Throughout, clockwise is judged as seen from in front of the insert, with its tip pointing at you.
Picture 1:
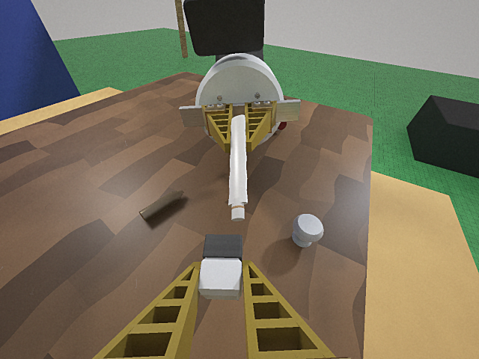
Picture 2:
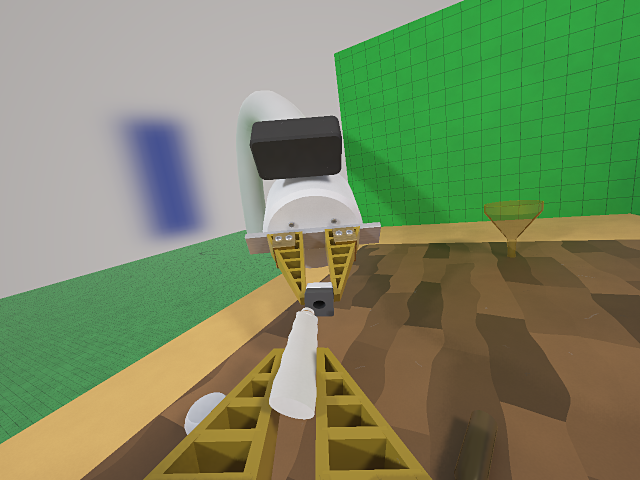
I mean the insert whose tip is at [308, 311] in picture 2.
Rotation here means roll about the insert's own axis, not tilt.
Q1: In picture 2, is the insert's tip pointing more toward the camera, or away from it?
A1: away

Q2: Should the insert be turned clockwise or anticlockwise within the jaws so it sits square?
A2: clockwise

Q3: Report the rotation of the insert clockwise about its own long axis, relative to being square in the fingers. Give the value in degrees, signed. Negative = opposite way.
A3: -18.3
